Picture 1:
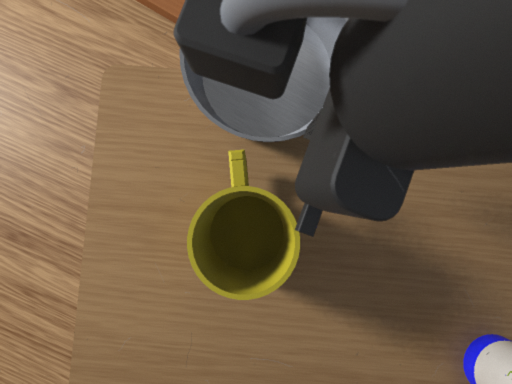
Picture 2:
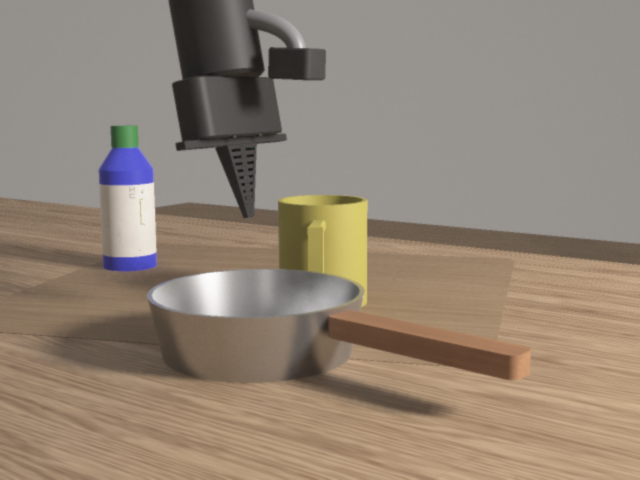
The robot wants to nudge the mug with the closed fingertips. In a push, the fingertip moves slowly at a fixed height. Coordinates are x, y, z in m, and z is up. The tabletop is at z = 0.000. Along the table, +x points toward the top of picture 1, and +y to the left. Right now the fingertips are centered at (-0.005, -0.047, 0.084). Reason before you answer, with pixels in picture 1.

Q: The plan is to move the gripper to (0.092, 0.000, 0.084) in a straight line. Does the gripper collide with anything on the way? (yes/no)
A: Path of the gripper's tip: (307, 133) to (241, 1)
Height above the table: 0.084 m to 0.084 m
Nothing is in the way.
Answer: no
